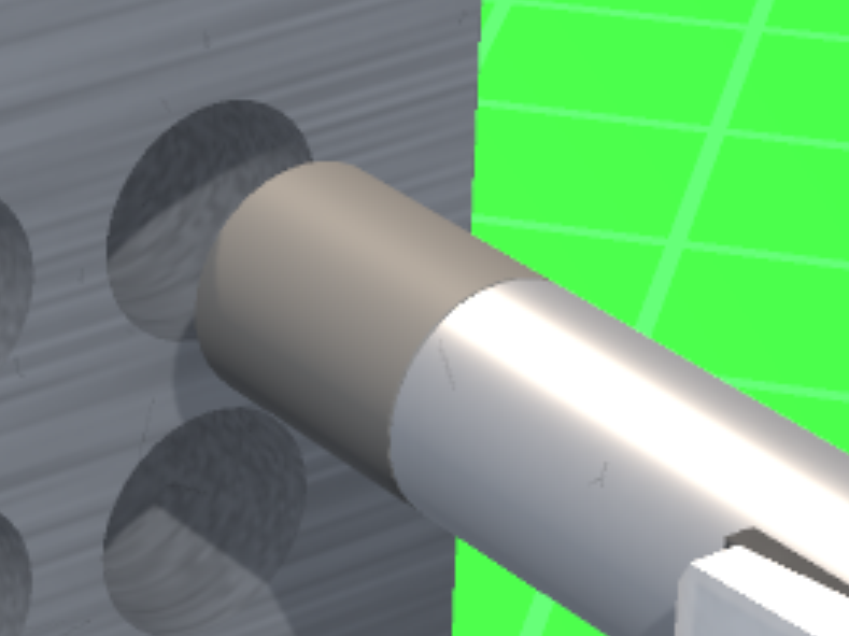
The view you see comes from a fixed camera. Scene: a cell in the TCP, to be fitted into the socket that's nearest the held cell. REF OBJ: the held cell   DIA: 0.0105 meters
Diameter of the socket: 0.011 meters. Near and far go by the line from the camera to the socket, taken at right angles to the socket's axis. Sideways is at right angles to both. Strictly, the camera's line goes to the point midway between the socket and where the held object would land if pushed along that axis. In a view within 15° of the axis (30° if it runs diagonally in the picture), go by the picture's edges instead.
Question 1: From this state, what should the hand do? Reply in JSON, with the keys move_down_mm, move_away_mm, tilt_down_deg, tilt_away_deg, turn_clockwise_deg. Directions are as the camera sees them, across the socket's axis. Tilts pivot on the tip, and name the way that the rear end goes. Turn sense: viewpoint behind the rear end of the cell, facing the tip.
{"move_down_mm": -0.2, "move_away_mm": 0.0, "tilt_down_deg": 0, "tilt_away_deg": 0, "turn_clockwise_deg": 0}

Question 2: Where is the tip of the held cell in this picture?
(292, 275)

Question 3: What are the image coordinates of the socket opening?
(212, 221)

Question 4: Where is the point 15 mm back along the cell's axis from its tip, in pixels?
(523, 419)

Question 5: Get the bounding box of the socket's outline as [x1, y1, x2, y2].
[106, 100, 315, 340]

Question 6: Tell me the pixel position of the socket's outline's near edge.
(131, 171)

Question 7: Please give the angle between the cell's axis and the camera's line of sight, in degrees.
44.9

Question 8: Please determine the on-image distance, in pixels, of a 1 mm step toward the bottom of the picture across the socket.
23.6

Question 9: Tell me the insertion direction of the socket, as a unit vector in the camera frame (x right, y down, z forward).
[-0.55, -0.35, 0.76]

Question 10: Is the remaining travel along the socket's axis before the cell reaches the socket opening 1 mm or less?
no

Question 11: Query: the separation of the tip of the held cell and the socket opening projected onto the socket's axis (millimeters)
6

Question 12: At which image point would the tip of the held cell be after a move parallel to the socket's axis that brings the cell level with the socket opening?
(210, 224)

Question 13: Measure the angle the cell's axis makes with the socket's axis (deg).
0.2
